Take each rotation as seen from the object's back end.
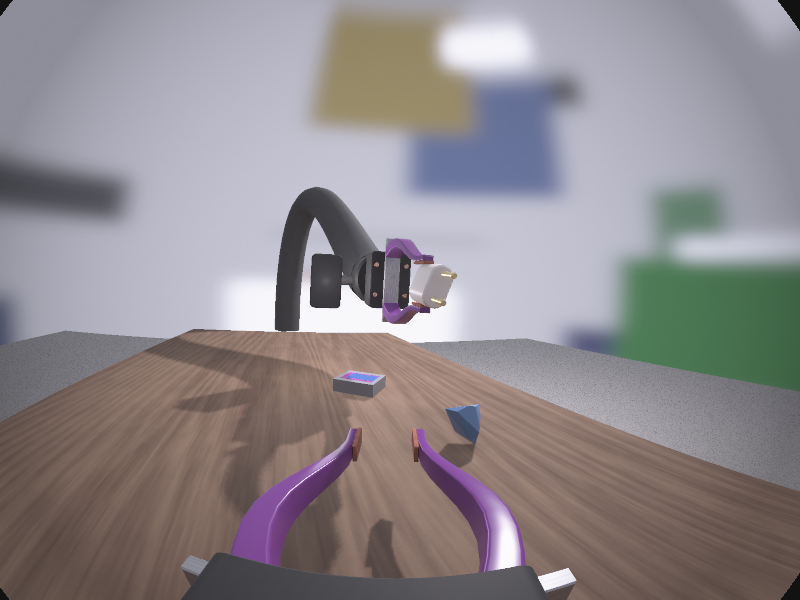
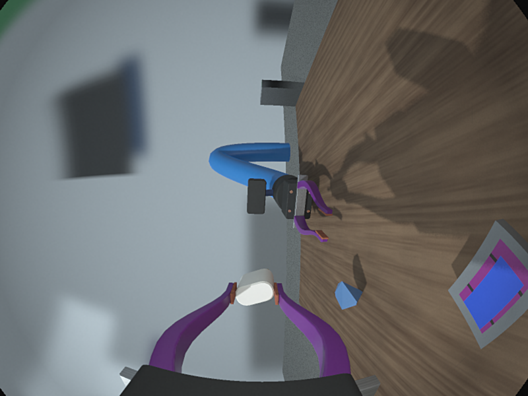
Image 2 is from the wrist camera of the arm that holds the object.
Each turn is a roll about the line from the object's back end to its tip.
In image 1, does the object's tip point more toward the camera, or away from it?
Toward
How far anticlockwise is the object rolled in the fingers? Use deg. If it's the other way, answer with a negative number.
+18.7
